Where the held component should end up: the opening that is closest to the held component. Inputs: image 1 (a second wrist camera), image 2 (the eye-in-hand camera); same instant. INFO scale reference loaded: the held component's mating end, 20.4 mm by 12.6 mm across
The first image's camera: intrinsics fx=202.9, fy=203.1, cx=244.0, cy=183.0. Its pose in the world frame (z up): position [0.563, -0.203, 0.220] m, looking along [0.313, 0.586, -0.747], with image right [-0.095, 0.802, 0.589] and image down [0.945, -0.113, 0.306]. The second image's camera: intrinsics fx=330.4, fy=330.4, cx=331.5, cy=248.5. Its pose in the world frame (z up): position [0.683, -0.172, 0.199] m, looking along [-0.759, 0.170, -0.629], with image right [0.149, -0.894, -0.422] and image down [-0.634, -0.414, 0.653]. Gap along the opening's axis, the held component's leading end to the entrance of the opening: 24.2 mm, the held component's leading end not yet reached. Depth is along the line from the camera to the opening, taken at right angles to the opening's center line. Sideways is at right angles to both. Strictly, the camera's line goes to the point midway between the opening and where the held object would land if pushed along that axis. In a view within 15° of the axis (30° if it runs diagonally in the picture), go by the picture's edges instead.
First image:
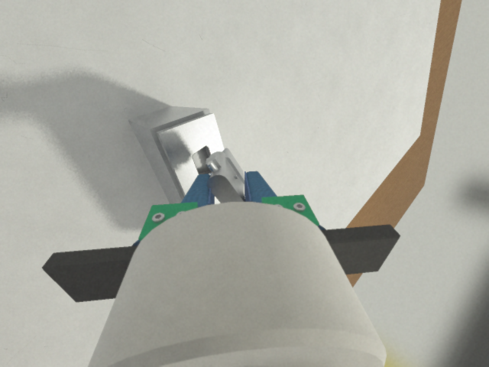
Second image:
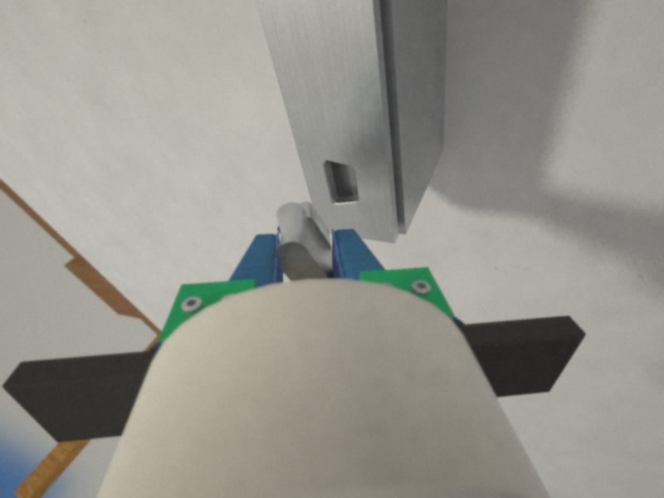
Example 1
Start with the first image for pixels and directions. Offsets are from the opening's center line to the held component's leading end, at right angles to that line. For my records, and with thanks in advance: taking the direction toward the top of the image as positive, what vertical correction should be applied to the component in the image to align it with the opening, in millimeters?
-5.5 mm
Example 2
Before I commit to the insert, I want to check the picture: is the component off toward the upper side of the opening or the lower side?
It's off toward the upper side in the picture.
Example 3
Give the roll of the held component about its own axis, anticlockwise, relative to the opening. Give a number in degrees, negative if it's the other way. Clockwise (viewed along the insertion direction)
+18
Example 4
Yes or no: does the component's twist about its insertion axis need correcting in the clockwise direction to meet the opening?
Yes
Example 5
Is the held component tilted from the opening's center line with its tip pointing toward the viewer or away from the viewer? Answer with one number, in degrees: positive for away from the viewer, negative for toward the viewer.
+19
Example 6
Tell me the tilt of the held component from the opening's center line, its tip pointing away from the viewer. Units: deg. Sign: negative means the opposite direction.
+19
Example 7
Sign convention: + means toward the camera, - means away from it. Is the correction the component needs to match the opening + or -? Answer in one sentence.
The correction is +.
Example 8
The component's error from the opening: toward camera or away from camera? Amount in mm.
Away from camera, 1.4 mm.
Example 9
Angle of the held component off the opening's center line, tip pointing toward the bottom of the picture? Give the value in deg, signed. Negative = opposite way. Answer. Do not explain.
-27
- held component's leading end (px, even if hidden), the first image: (227, 164)
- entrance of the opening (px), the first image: (204, 162)
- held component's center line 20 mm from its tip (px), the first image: (228, 182)
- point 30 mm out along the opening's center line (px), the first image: (226, 174)
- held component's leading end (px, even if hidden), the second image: (305, 222)
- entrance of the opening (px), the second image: (341, 184)
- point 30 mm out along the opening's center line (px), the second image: (308, 228)
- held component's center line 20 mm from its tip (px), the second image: (307, 253)
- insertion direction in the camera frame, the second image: [0.42, -0.65, 0.63]
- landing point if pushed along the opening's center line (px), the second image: (332, 188)
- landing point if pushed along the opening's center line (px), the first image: (209, 156)
